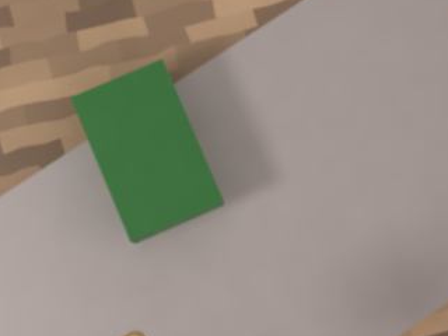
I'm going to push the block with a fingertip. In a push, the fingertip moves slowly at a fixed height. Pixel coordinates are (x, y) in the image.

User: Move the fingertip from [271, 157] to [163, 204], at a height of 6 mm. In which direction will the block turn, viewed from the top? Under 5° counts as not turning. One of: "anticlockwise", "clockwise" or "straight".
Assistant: clockwise
